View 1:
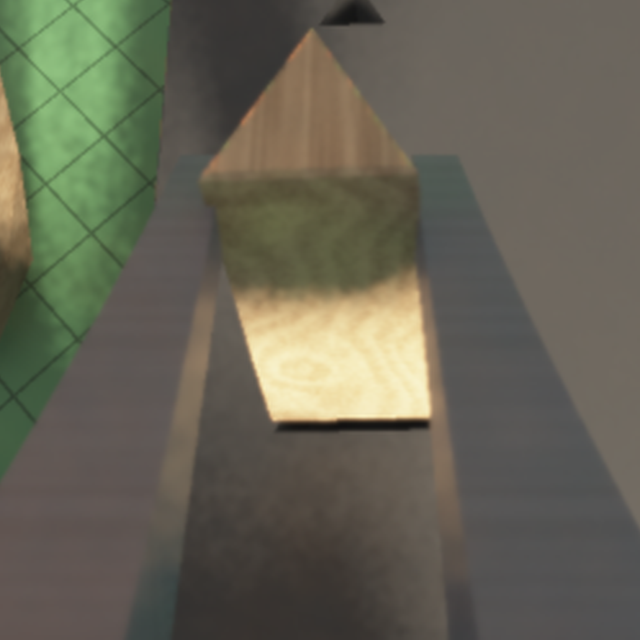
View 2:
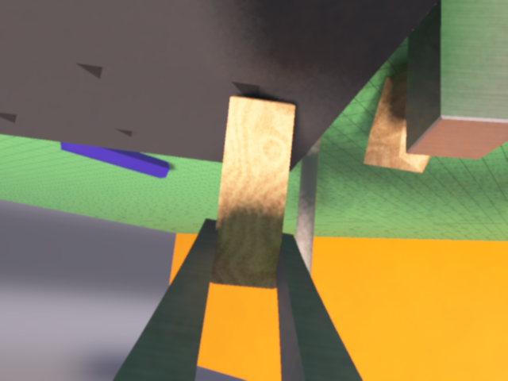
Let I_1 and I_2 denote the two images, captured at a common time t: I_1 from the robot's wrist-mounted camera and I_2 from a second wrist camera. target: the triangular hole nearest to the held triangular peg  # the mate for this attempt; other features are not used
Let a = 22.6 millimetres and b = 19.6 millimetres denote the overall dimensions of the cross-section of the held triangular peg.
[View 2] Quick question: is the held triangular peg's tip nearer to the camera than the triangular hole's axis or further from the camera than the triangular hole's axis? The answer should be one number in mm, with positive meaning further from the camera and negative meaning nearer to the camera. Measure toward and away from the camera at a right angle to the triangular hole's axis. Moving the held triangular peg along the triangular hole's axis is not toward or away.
0.0
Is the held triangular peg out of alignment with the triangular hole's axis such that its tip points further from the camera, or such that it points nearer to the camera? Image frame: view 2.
nearer
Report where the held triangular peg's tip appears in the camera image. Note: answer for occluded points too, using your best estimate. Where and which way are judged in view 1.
(352, 376)
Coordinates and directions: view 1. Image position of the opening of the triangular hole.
(354, 384)
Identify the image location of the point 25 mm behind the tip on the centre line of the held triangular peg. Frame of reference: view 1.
(338, 295)
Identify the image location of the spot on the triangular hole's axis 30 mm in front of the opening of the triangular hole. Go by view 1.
(339, 316)
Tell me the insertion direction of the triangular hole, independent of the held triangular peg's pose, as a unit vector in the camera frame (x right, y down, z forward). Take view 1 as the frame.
[0.07, 0.51, 0.85]
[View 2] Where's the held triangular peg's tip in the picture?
(260, 104)
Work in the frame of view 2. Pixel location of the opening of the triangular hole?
(261, 94)
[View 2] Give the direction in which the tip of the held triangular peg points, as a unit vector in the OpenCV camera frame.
[0.10, -0.99, 0.08]
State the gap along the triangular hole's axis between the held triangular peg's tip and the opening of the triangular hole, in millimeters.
3.9
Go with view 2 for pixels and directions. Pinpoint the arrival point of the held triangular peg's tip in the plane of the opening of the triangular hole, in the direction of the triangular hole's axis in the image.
(261, 94)
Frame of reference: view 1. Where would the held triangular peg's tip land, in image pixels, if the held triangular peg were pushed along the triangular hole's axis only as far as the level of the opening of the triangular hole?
(354, 383)
